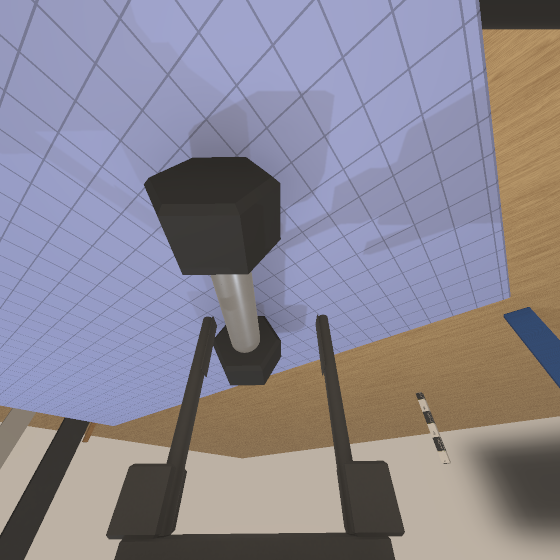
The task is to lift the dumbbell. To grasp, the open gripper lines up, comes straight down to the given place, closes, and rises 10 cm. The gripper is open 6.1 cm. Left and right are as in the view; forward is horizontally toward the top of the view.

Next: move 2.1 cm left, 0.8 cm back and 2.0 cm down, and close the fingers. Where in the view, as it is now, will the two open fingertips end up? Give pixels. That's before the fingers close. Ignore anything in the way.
(191, 302) and (280, 301)

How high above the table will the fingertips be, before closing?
2.5 cm

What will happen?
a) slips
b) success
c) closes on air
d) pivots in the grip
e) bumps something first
b

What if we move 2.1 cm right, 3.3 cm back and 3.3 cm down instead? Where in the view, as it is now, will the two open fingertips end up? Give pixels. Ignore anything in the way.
(257, 309) and (333, 308)

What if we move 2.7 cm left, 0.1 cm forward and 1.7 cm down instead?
(178, 298) and (271, 296)
